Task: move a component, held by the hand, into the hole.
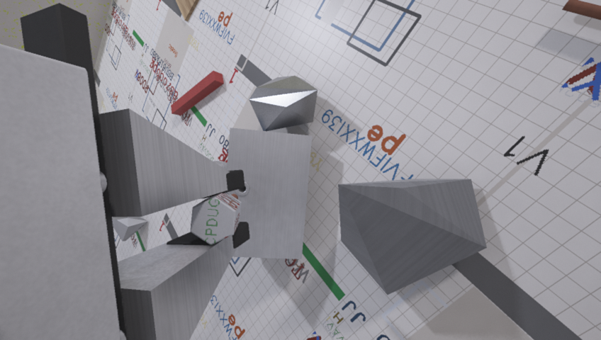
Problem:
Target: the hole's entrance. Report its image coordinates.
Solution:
(242, 188)

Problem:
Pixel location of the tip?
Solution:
(233, 198)

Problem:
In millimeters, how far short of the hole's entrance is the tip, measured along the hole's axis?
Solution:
Can't tell exactly when looking along the axis: probably 27 to 46 mm. A side view would help.

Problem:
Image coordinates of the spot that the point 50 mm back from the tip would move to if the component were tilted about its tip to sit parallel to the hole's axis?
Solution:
(214, 219)

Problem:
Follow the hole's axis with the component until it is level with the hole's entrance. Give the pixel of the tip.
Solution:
(240, 190)

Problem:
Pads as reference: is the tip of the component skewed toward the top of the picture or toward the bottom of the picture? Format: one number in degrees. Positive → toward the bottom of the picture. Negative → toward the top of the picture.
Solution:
0

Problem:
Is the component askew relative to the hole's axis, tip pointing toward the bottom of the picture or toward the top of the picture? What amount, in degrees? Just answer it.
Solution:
0 degrees
